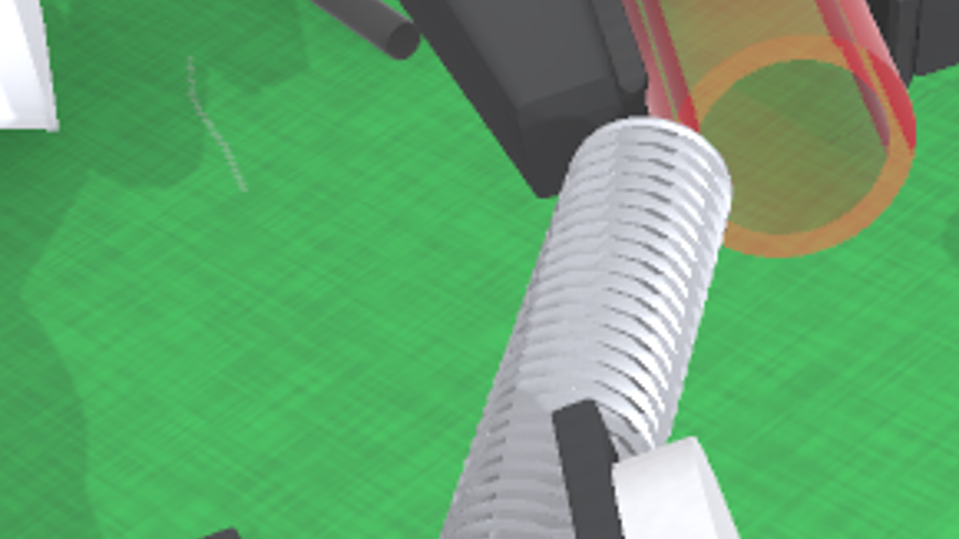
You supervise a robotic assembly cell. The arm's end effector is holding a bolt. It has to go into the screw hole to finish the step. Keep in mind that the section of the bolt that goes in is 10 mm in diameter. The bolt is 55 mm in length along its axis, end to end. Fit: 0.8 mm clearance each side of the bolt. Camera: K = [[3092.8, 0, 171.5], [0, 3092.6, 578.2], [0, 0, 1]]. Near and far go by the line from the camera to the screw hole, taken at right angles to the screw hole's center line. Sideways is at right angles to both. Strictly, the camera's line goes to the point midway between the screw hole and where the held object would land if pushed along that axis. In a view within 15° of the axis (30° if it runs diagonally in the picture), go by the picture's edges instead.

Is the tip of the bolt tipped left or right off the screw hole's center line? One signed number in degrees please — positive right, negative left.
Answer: 18
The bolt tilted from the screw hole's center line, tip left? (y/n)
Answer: No
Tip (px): (651, 184)
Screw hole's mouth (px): (791, 148)
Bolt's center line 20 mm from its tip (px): (587, 387)
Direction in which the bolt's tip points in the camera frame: [0.28, -0.64, 0.71]
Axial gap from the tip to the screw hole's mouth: 3.4 mm
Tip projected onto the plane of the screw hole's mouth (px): (643, 158)
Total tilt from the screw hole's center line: 18°
